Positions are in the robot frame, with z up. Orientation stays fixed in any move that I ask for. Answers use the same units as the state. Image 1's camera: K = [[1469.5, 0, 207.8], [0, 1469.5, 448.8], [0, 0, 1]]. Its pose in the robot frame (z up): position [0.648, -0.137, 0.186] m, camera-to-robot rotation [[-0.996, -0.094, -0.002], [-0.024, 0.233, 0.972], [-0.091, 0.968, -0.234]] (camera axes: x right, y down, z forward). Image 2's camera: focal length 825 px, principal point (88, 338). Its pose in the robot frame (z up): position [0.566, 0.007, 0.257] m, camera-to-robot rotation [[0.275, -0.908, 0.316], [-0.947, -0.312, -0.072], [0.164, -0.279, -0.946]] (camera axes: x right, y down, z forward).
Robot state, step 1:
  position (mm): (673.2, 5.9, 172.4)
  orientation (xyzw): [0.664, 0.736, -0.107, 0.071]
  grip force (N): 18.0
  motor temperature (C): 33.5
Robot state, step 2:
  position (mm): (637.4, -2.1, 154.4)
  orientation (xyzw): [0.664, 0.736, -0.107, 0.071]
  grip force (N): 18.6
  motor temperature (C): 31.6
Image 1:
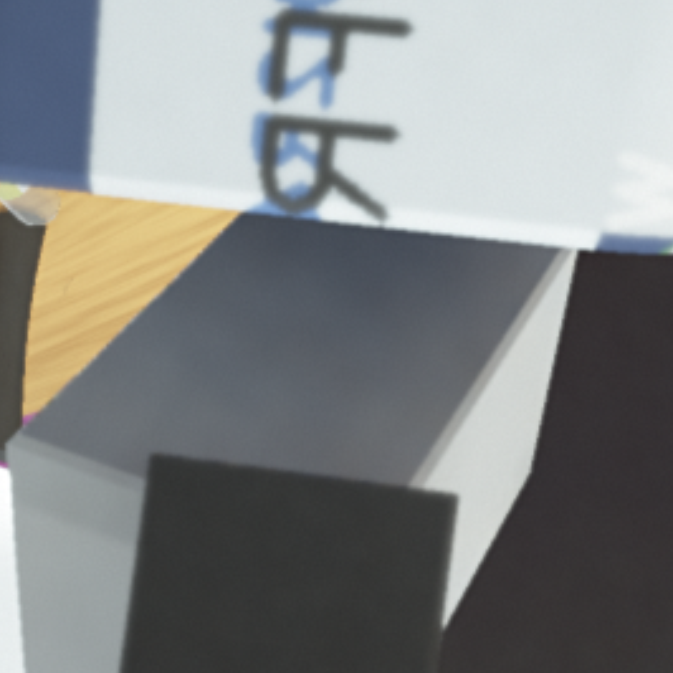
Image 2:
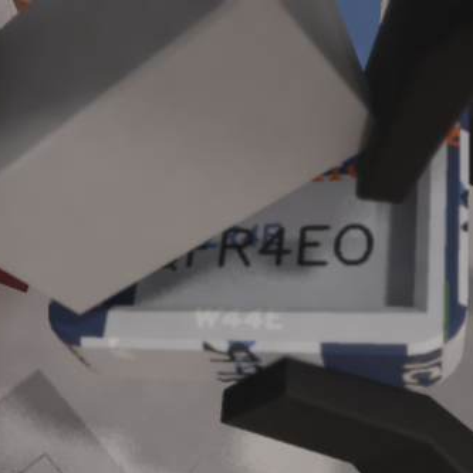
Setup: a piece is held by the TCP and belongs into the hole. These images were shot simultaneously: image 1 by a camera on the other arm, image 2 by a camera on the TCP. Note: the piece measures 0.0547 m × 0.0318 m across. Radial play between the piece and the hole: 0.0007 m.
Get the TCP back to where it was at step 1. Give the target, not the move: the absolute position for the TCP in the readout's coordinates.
(673.2, 5.9, 172.4)
